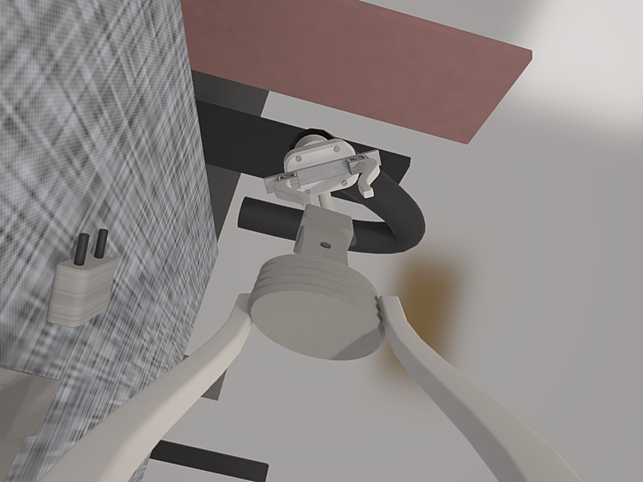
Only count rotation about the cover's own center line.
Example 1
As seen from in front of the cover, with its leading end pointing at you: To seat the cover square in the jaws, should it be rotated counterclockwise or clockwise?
clockwise
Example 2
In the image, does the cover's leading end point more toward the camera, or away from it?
away
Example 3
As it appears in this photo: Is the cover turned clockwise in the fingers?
yes
